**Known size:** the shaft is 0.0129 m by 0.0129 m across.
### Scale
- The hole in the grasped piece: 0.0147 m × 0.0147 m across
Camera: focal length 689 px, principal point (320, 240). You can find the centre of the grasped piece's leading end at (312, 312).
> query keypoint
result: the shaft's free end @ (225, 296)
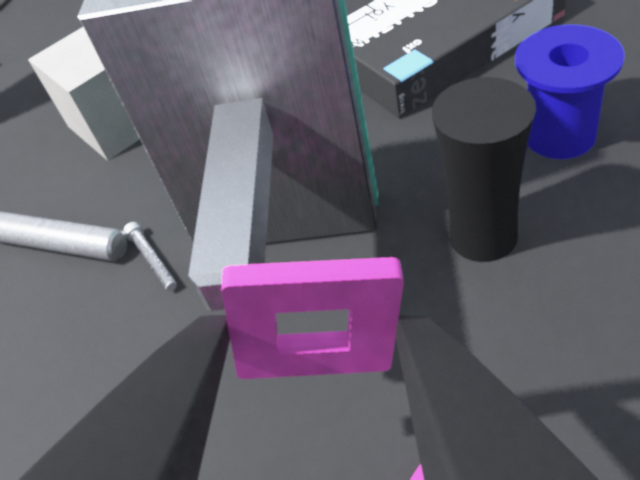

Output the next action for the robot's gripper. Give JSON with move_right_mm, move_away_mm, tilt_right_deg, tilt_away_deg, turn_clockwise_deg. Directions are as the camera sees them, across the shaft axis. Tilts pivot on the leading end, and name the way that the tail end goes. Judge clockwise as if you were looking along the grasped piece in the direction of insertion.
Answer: {"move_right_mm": -18.3, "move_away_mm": 7.0, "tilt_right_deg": -4, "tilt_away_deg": 1, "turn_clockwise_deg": -10}
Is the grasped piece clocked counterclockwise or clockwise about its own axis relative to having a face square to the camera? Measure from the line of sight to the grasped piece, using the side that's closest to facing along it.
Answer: clockwise
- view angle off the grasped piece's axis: 55.0°
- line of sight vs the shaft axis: 54.9°
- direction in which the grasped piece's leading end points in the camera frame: [-0.06, -0.75, 0.66]
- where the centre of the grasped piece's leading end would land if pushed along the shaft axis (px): (312, 282)
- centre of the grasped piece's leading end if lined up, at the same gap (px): (222, 326)
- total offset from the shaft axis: 19.6 mm
